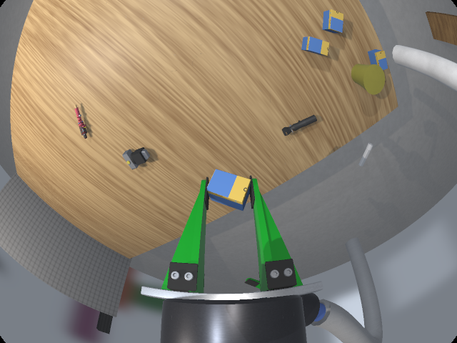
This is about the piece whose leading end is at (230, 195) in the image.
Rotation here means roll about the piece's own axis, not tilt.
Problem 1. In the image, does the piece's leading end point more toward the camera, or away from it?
away

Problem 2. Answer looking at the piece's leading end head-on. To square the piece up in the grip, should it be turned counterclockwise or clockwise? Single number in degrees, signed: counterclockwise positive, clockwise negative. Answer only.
-23

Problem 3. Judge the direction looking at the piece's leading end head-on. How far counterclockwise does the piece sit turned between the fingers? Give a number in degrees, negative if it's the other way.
23

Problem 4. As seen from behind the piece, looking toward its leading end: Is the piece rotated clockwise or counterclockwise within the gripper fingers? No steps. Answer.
clockwise
